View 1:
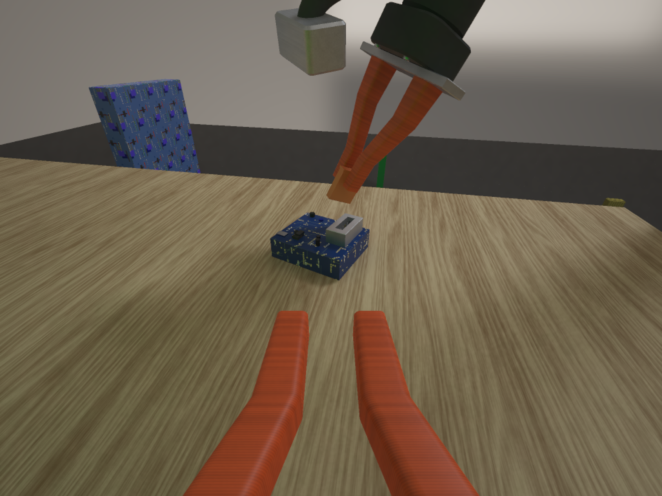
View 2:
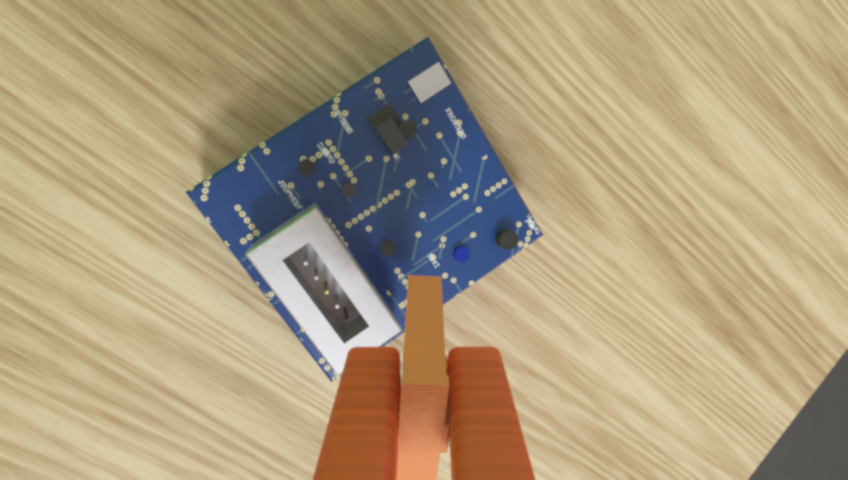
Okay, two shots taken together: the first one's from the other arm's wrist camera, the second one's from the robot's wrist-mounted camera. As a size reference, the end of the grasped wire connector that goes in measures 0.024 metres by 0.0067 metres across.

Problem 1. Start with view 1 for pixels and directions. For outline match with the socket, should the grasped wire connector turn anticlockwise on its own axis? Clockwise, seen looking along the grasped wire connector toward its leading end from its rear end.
Yes
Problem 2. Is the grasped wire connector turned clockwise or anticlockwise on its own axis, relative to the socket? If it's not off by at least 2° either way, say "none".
Clockwise
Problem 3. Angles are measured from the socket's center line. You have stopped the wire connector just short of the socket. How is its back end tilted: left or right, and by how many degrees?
Right, 25°
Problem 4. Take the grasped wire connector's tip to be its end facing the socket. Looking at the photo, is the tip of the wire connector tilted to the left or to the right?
To the left.
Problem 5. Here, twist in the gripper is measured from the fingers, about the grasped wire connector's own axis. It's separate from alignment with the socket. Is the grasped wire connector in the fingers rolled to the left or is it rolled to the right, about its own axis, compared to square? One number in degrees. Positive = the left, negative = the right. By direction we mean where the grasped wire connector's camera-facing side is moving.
4
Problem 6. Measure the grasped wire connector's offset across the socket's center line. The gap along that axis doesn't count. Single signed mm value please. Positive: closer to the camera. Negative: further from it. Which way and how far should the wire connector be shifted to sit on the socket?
18
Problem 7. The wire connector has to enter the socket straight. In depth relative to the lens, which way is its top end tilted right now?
Away from the lens
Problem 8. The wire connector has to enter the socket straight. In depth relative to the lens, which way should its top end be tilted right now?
Toward the lens
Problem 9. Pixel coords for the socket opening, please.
[345, 223]
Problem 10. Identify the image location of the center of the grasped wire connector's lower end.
[338, 199]
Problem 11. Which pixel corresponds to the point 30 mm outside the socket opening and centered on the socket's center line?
[346, 190]
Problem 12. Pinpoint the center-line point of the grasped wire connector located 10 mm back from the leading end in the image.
[343, 190]
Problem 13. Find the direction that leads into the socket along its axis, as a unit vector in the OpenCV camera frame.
[-0.02, 0.84, 0.54]
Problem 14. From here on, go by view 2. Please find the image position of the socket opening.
[327, 294]
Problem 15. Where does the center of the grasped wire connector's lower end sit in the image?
[421, 321]
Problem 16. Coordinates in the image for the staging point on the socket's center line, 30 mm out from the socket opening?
[331, 338]
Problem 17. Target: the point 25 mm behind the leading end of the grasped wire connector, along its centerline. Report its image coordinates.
[420, 416]
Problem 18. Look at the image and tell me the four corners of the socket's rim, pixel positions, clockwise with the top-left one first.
[281, 260], [309, 242], [369, 326], [344, 344]
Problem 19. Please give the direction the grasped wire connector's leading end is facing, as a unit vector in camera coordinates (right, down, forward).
[0.00, -0.52, 0.85]
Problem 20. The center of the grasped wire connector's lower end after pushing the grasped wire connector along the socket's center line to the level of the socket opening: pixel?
[409, 303]
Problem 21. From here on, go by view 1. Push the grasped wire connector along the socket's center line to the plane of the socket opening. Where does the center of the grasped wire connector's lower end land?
[337, 213]
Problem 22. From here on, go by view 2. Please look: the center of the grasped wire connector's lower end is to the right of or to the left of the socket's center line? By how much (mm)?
Right, 17 mm
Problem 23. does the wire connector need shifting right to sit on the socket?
no
